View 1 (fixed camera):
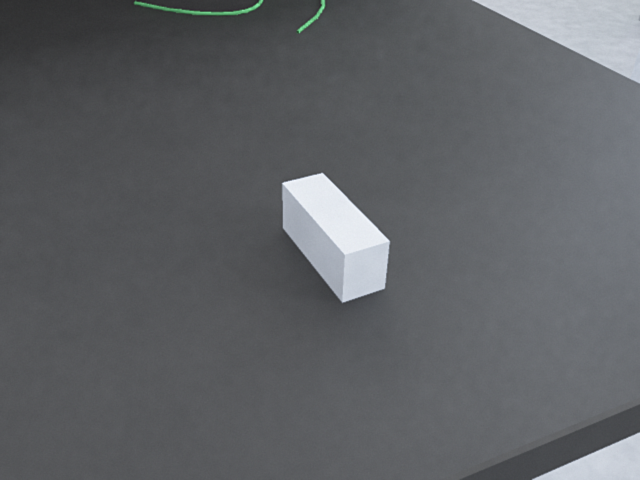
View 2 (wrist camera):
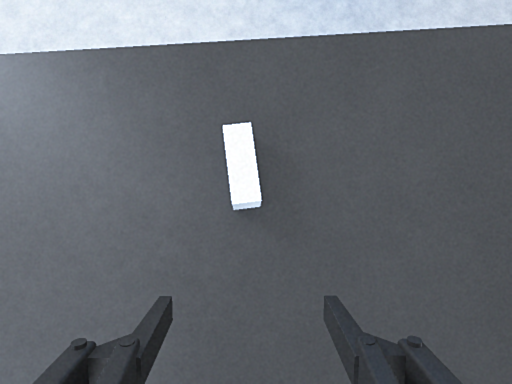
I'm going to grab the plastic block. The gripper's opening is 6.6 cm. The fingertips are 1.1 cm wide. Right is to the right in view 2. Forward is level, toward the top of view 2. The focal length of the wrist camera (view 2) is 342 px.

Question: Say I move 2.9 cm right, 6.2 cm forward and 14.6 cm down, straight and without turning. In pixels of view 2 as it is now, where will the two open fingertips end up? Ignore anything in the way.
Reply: [244, 216] and [318, 216]

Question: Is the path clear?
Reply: Yes

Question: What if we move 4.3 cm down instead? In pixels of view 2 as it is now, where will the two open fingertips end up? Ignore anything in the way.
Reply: [189, 299] and [307, 298]

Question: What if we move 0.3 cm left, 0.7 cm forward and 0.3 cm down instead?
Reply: [168, 292] and [315, 291]
